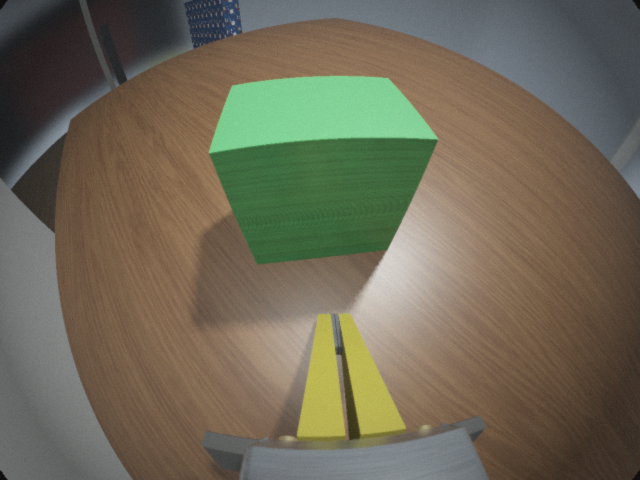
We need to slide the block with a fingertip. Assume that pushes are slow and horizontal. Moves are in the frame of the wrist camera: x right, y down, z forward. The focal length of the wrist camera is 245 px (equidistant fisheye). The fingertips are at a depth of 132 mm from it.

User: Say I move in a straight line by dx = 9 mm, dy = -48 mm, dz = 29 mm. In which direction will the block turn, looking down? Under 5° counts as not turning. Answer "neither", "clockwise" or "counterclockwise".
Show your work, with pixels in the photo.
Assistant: The push goes from [334, 317] to [346, 232].
In the photo, it goes mostly up.
The center of mass is at [318, 172]. Projected to the push's height, it's at [317, 215].
The push's line passes right of the center of mass.
Pushing up, right of the center of mass, turns it counterclockwise.
Answer: counterclockwise
